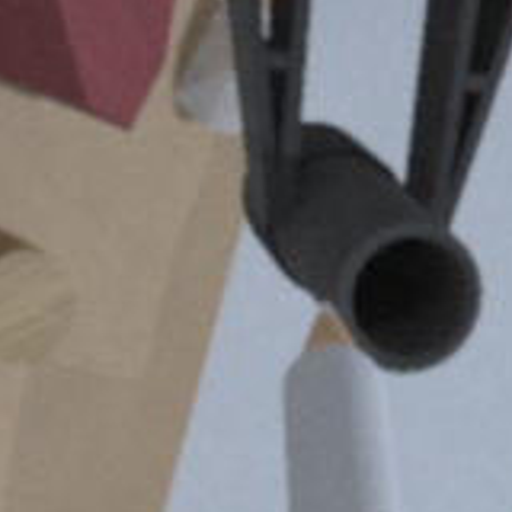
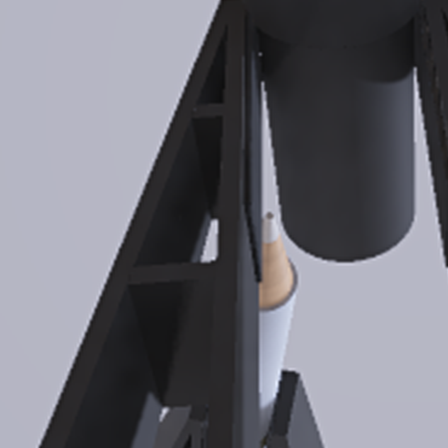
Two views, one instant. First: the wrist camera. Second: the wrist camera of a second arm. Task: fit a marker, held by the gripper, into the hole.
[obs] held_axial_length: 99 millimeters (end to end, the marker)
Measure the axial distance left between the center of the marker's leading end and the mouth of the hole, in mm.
1 mm
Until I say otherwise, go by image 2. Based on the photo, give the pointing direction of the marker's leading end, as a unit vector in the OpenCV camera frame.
[0.17, -0.58, -0.80]
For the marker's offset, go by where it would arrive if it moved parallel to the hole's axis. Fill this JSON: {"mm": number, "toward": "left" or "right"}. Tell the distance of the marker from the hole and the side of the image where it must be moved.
{"mm": 12, "toward": "right"}
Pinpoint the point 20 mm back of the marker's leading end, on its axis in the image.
(261, 274)
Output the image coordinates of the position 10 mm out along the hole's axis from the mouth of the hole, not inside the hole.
(350, 251)
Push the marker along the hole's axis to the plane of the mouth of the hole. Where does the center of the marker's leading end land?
(268, 210)
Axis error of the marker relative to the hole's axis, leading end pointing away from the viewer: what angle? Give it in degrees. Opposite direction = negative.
-13
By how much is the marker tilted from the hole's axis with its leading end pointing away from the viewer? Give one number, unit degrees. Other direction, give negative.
-13
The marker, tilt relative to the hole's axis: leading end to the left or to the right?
right
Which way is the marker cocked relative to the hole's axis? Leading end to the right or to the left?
right
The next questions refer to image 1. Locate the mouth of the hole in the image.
(410, 299)
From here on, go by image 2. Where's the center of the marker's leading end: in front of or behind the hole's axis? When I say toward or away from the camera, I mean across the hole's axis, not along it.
behind
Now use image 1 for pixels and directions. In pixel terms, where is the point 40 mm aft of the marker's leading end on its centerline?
(340, 473)
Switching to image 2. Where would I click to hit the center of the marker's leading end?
(269, 215)
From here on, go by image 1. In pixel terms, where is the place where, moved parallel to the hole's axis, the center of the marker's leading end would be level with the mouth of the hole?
(322, 303)
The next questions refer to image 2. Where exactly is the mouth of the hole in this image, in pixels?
(348, 209)
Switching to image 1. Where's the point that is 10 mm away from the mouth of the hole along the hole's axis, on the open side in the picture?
(430, 321)
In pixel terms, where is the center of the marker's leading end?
(324, 306)
